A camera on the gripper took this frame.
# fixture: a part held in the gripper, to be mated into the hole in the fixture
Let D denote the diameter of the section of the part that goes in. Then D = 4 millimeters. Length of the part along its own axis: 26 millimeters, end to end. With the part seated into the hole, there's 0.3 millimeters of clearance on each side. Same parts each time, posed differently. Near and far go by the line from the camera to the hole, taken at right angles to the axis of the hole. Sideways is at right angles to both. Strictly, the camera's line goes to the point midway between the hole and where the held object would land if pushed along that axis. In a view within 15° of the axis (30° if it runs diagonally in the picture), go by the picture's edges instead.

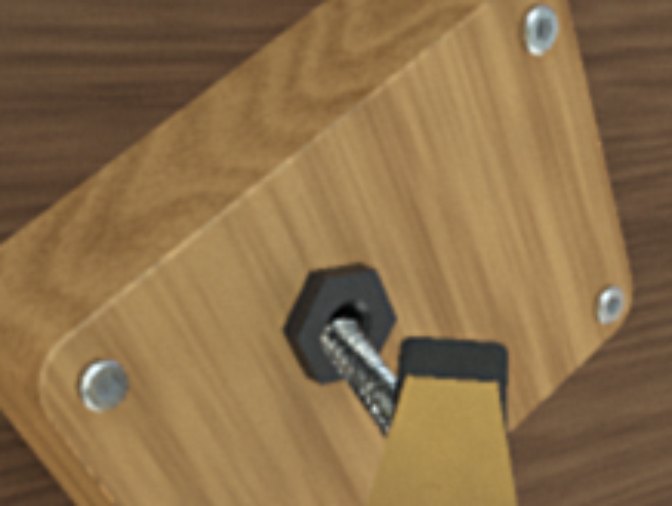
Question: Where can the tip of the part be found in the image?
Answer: (339,335)
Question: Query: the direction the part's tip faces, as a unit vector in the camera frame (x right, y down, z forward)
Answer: [-0.48, -0.70, 0.54]
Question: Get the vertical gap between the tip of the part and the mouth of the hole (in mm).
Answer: 3.5 mm

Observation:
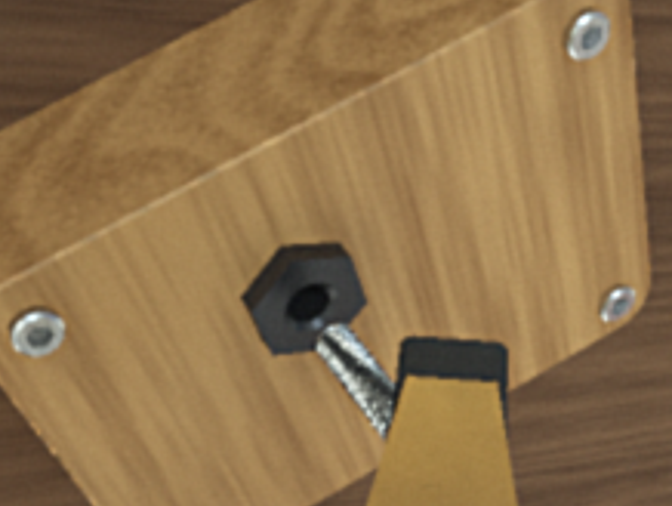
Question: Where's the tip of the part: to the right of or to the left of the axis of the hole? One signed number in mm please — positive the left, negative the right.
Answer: +0.1
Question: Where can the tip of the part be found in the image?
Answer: (334,340)
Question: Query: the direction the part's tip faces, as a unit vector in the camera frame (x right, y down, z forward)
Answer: [-0.51, -0.67, 0.54]
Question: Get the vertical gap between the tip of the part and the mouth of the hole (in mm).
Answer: 5.1 mm

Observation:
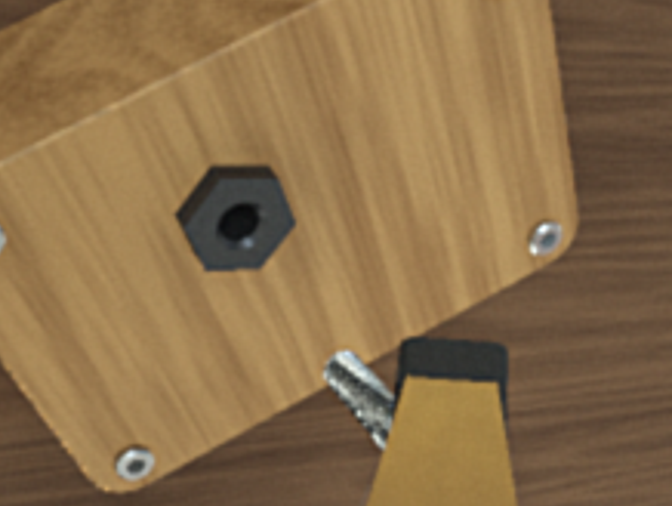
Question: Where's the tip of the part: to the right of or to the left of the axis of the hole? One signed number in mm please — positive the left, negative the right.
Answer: -0.1
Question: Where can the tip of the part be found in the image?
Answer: (341,367)
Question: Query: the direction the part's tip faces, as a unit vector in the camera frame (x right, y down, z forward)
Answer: [-0.48, -0.58, 0.66]
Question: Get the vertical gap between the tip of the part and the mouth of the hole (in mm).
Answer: 20.5 mm

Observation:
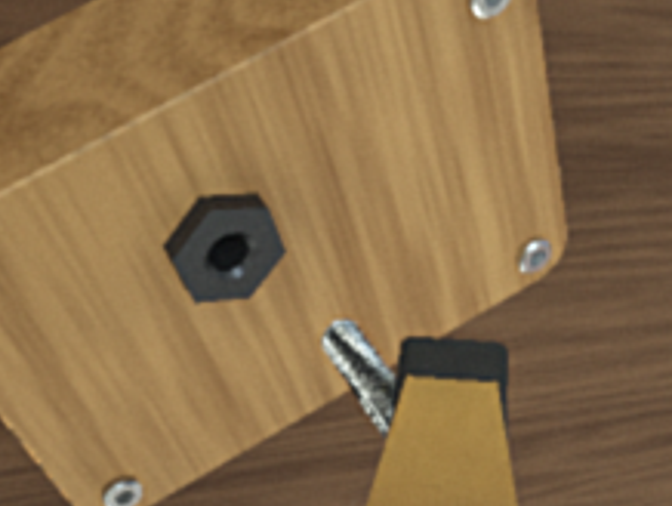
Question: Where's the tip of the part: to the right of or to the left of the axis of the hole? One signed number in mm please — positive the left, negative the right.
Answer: -3.9
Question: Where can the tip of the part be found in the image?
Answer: (339,335)
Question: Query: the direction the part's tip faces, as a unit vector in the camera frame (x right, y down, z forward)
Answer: [-0.48, -0.70, 0.54]
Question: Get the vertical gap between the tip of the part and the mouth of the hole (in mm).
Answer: 16.6 mm

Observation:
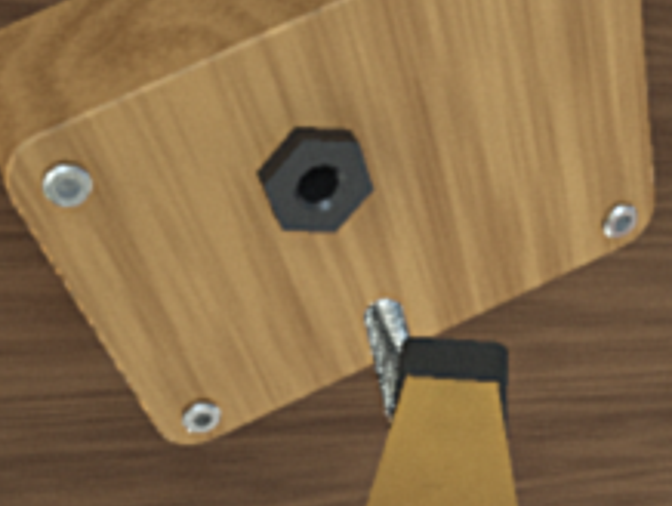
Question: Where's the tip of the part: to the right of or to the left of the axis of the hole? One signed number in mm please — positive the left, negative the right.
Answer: +1.0
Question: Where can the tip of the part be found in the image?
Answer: (383,313)
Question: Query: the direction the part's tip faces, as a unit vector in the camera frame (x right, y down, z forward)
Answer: [-0.21, -0.78, 0.58]
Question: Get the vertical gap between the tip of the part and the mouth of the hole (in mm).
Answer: 21.1 mm

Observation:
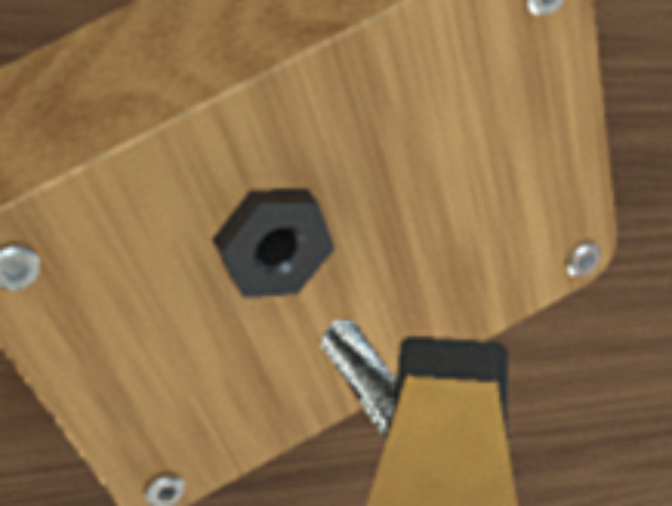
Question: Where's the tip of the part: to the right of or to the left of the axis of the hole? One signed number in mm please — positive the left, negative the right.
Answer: 0.0
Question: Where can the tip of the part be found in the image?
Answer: (339,335)
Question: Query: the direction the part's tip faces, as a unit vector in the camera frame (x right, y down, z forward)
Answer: [-0.48, -0.70, 0.54]
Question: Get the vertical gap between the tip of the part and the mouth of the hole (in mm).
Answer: 14.1 mm

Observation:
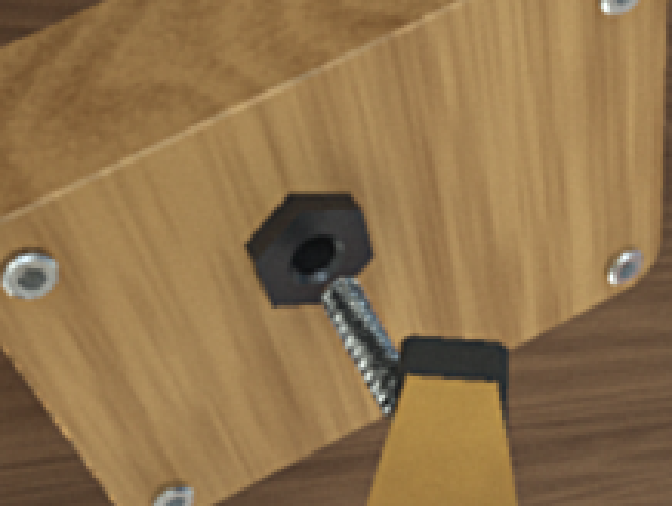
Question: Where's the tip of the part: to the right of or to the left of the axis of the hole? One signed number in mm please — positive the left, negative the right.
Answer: -0.1
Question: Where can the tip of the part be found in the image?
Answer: (338,291)
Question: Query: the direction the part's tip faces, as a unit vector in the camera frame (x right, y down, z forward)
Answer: [-0.46, -0.82, 0.33]
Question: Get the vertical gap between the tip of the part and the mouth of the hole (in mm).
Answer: 4.5 mm

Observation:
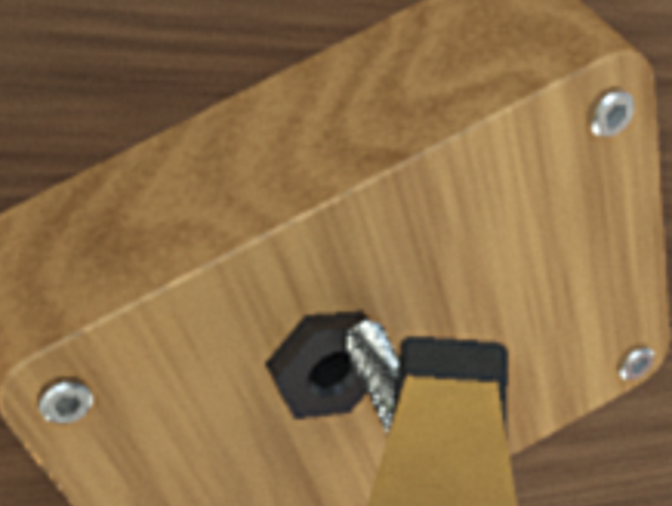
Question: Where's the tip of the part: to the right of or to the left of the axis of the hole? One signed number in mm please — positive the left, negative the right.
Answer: -4.6
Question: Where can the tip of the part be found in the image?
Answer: (365,337)
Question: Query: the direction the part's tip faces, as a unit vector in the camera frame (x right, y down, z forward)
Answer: [-0.32, -0.70, 0.63]
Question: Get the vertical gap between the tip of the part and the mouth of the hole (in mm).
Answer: 0.5 mm
